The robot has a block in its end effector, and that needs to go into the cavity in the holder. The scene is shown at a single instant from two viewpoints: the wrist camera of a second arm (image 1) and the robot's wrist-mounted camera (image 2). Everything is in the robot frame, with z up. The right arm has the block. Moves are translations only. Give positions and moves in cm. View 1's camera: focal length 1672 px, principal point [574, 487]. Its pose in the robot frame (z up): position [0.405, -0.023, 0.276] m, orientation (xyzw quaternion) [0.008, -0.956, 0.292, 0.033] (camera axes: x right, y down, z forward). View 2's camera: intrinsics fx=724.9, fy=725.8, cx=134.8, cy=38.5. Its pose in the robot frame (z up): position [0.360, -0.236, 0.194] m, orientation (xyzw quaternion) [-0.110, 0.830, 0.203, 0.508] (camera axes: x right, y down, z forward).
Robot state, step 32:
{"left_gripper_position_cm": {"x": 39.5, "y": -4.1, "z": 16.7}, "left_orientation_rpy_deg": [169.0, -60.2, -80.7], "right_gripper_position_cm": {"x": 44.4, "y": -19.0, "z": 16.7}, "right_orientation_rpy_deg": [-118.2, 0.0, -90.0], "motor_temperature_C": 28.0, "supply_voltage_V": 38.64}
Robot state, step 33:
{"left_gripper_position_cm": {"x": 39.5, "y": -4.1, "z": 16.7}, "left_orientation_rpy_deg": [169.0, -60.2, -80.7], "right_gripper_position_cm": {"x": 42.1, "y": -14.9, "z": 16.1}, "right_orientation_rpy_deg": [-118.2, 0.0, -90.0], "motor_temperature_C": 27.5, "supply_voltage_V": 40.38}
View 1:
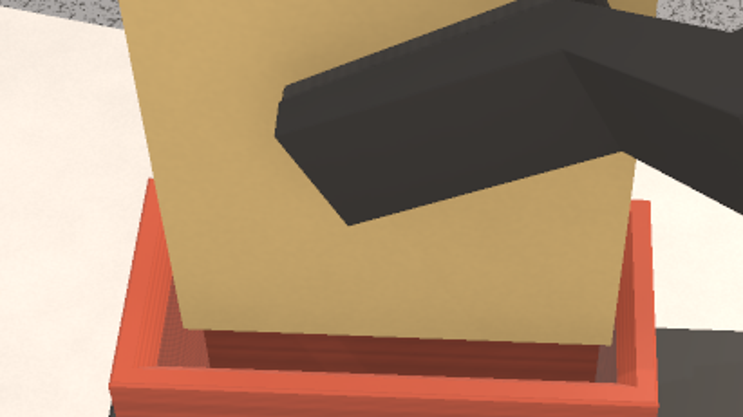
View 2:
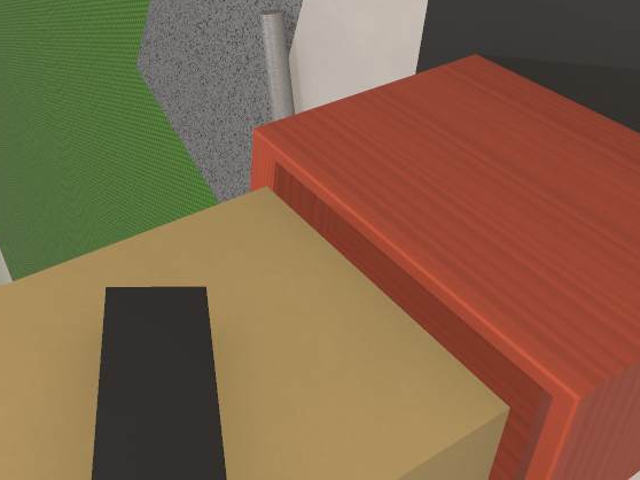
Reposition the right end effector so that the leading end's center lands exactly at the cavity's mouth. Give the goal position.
{"x": 42.2, "y": -14.9, "z": 15.9}

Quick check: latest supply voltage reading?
40.38 V

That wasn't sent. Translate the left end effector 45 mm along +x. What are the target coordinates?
{"x": 44.0, "y": -4.1, "z": 16.7}
